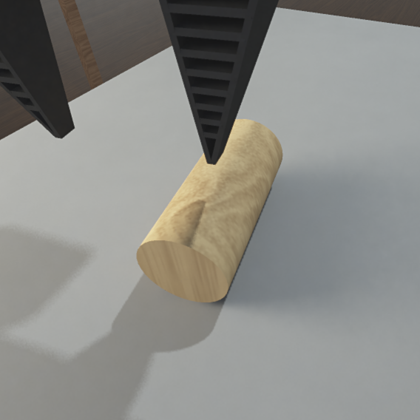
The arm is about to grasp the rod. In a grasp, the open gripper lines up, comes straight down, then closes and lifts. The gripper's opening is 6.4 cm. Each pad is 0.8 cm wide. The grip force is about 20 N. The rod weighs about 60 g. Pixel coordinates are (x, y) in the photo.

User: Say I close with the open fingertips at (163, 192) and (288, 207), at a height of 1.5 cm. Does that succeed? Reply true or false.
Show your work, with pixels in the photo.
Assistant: Way in: clear.
The fingers overlap it by 2.3 cm from their tips.
Width at the pads: 3.8 cm
Once gripped, the pads press on it head-on.
Weight: about 60 g
Center of mass: (221, 201), 0.6 cm horizontally from the middle of where it's gripped
The pads can hold that.
Answer: true
